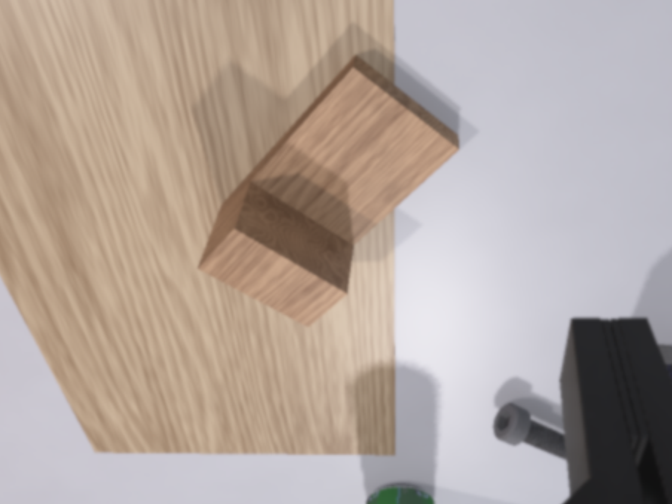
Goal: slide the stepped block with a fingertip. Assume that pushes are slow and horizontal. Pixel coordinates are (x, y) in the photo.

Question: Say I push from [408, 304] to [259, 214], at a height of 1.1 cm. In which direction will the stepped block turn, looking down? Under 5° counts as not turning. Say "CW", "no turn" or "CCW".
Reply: CW
